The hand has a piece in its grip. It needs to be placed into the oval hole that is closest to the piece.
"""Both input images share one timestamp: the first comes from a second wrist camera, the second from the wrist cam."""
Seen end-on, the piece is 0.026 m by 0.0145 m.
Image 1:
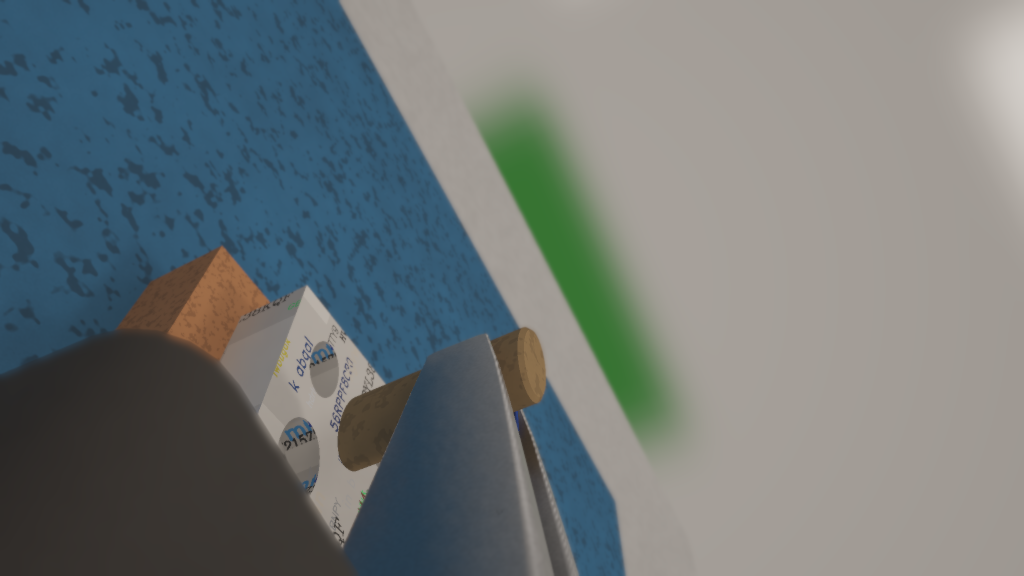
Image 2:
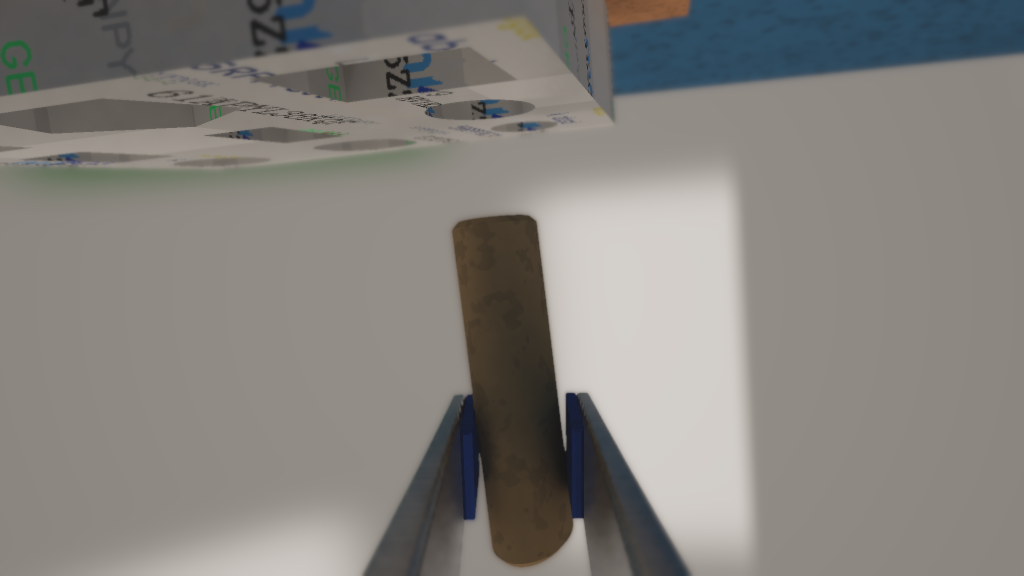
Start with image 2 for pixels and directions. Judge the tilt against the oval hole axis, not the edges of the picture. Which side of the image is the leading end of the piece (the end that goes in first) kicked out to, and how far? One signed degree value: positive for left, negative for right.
1.5°
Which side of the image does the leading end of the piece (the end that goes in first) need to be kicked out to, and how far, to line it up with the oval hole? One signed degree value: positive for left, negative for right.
-1.5°
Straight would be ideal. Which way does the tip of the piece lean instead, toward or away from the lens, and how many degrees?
Away from the lens, 5.1°
